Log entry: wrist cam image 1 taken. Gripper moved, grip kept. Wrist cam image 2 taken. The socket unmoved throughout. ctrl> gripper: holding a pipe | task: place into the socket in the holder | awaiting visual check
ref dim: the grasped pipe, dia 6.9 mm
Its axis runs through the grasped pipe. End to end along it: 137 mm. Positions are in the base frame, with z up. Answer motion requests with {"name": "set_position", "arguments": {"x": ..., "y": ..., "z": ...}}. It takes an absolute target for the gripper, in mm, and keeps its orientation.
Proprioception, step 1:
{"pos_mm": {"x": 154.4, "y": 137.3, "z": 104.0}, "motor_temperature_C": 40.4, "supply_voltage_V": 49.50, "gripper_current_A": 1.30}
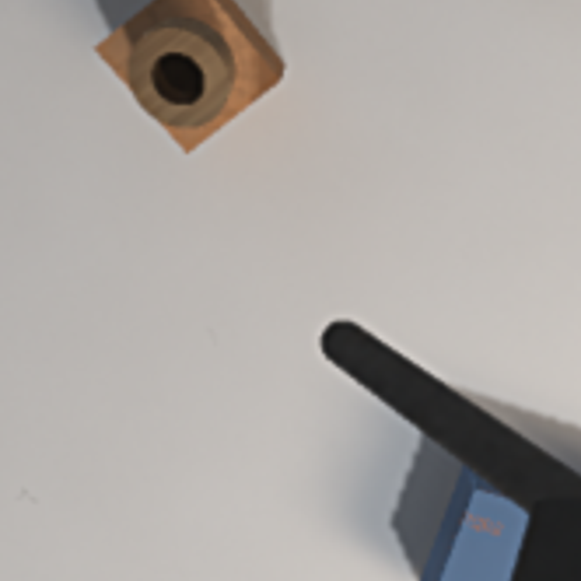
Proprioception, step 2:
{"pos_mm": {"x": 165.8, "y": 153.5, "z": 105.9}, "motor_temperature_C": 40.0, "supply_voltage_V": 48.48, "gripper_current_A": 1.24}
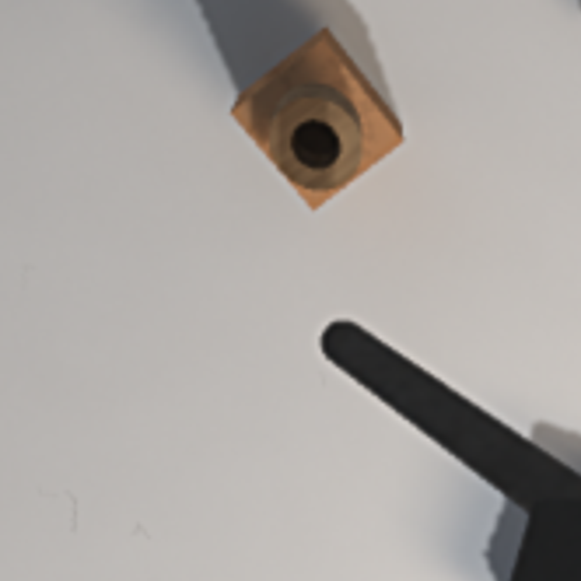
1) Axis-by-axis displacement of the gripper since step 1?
{"x": 11.4, "y": 16.2, "z": 1.9}
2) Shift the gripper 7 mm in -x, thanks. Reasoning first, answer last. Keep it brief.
Now at {"x": 165.8, "y": 153.5, "z": 105.9}
Move by {"x": -7.0, "y": 0.0, "z": 0.0}
x: 165.8 - 7.0 = 158.8
y: 153.5 + 0.0 = 153.5
z: 105.9 + 0.0 = 105.9
=> {"name": "set_position", "arguments": {"x": 158.8, "y": 153.5, "z": 105.9}}
